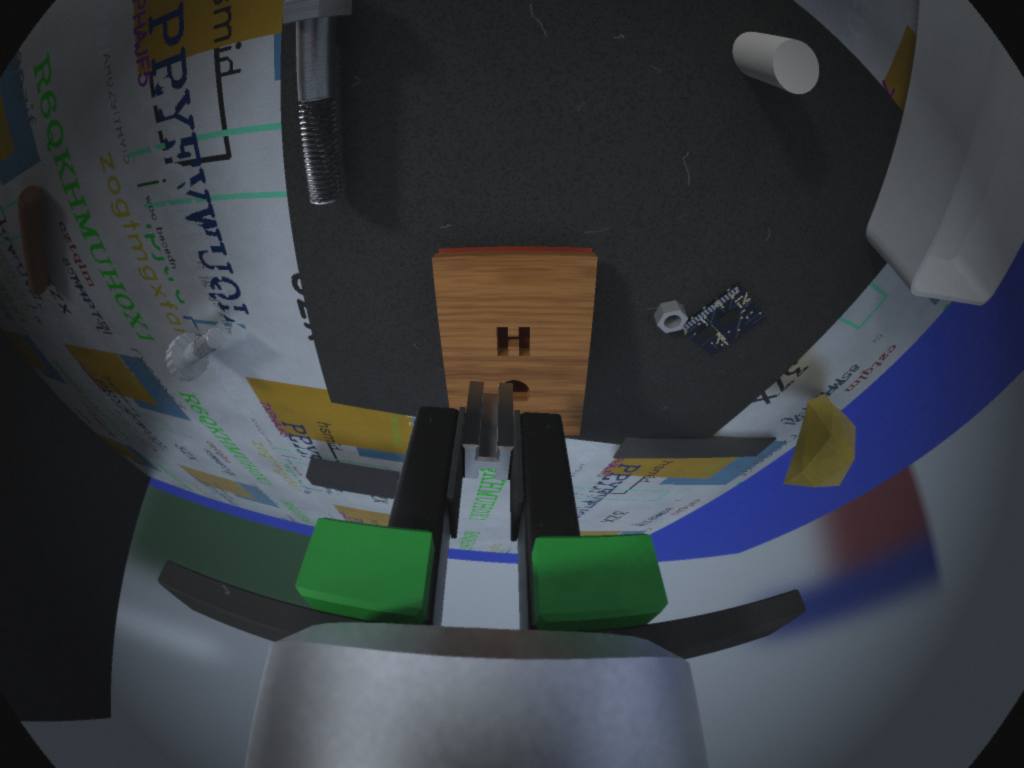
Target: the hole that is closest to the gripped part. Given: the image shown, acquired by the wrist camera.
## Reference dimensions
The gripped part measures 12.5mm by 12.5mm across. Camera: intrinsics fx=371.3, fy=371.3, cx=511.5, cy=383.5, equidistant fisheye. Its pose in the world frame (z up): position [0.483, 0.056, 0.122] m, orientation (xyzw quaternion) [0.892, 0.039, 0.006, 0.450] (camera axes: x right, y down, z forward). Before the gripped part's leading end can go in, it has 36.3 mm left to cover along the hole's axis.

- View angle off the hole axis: 28°
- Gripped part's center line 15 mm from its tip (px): (488, 430)
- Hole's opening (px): (513, 341)

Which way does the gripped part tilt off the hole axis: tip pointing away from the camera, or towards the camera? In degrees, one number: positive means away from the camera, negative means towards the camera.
-1

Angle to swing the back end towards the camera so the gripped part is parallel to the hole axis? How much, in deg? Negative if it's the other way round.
1
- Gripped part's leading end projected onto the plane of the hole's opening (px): (498, 341)

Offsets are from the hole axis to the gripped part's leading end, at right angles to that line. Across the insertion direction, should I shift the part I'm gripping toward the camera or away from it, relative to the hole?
I should shift it toward the camera.

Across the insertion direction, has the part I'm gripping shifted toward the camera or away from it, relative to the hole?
It has shifted away from the camera.

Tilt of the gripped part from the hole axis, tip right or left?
Left

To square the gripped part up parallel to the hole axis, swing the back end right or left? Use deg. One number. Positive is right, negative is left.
-3
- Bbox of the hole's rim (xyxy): [496, 326, 530, 356]
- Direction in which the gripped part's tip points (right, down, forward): [-0.01, -0.58, 0.81]

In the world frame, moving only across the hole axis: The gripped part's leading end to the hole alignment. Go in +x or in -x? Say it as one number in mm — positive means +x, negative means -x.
5.9

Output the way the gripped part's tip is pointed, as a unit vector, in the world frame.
[-0.01, -0.31, -0.95]

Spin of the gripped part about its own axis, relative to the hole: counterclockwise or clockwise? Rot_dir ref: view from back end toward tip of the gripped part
Clockwise

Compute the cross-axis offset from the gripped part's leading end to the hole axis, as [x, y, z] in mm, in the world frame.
[5.9, 0.7, 0.0]
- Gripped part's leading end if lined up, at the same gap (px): (510, 397)
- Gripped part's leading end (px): (490, 397)
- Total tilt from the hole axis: 3°
